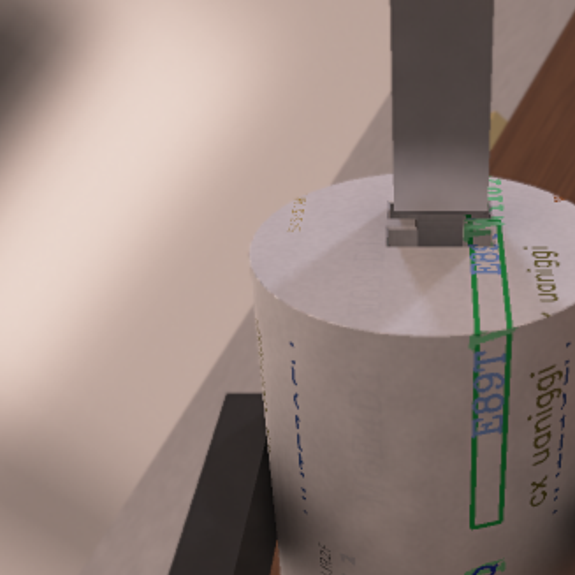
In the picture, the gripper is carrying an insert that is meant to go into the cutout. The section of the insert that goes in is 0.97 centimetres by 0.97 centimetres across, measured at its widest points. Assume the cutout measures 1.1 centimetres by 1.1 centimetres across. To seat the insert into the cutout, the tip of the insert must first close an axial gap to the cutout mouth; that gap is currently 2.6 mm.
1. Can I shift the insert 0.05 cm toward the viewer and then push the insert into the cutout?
Yes. It's already straight, so go ahead.
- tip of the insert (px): [440, 197]
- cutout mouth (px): [440, 222]
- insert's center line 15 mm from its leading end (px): [441, 57]
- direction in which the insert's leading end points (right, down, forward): [0.00, 0.80, 0.60]
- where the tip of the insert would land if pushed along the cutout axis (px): [440, 220]
